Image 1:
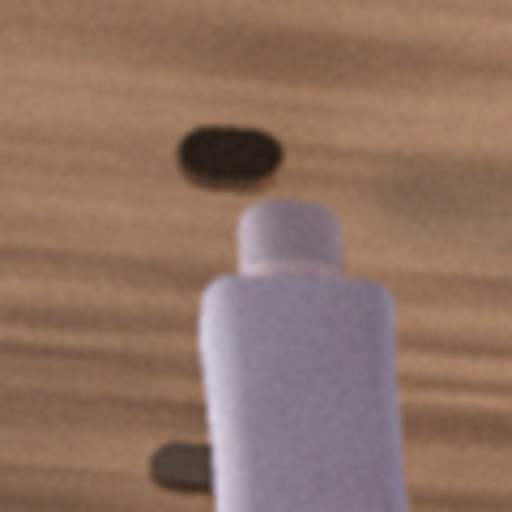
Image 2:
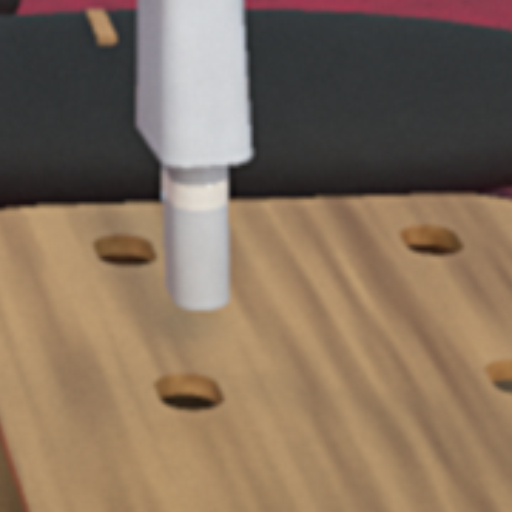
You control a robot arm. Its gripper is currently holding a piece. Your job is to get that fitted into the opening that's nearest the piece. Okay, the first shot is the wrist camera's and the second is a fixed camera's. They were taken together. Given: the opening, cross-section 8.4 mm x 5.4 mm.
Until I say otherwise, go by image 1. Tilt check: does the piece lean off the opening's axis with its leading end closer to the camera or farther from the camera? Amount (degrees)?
Farther, 2°
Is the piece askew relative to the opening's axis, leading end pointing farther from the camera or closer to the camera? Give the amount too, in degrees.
Farther, 2°
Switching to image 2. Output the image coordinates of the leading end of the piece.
(197,295)
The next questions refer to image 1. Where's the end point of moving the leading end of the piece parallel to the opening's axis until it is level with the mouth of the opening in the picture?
(286,181)
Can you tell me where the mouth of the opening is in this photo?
(231,159)
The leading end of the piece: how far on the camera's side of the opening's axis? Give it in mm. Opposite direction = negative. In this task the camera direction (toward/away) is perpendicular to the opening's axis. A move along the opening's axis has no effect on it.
-2
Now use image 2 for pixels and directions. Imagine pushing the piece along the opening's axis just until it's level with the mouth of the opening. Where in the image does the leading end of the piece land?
(196,371)
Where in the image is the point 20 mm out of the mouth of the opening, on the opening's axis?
(192,167)
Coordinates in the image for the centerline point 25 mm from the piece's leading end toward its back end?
(190,11)
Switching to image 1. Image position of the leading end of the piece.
(289,229)
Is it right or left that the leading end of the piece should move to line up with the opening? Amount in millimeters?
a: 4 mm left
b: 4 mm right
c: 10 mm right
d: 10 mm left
a
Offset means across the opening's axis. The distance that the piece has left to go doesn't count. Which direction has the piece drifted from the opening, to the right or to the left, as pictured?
It has drifted to the right.
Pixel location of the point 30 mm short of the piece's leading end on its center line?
(307,455)
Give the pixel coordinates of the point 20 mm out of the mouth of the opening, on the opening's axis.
(234,302)
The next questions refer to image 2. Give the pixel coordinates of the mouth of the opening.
(188,391)
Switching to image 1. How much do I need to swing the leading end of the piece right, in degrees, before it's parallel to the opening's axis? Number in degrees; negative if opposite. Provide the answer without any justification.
0
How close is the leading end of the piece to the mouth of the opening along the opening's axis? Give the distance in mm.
7 mm
